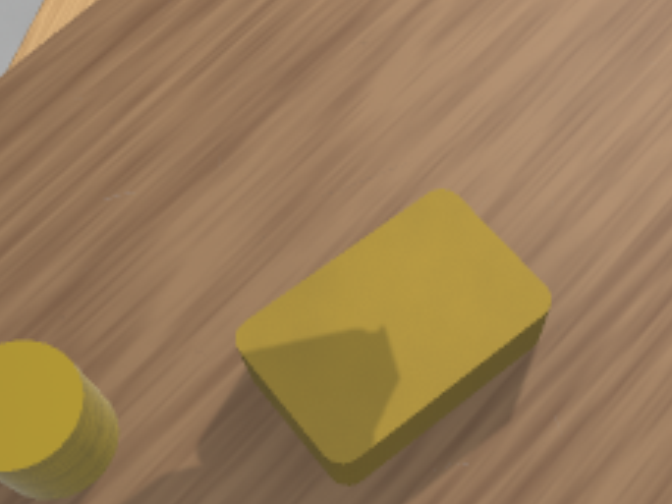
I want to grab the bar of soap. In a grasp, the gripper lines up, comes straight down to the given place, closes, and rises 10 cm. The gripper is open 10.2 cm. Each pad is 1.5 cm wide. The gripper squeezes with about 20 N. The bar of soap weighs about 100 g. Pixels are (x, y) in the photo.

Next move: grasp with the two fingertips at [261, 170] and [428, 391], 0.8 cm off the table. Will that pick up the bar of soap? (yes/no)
no
